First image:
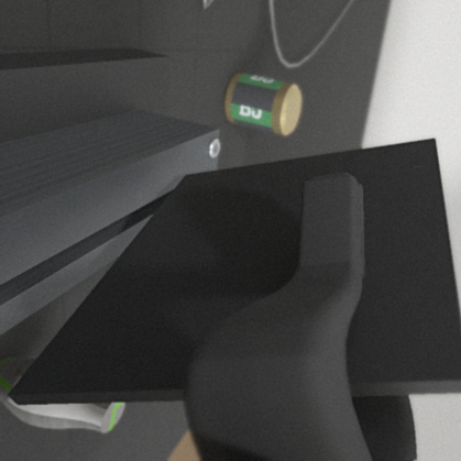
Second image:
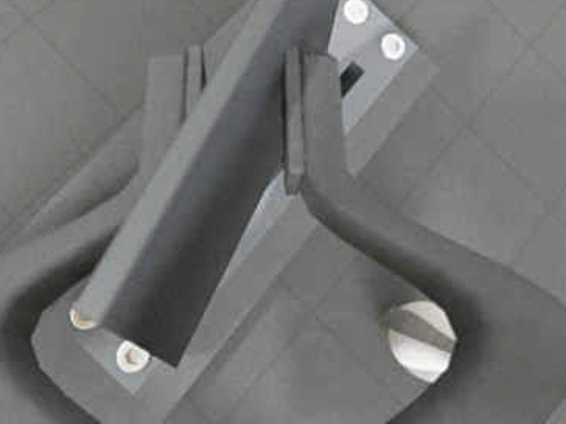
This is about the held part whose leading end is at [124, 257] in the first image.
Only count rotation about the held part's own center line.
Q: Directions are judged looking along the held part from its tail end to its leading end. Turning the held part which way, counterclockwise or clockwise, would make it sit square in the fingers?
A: Counterclockwise

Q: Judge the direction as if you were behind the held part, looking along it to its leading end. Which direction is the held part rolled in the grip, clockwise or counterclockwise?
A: Clockwise

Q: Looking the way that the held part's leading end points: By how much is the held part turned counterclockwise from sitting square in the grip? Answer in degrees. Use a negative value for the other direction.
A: -27
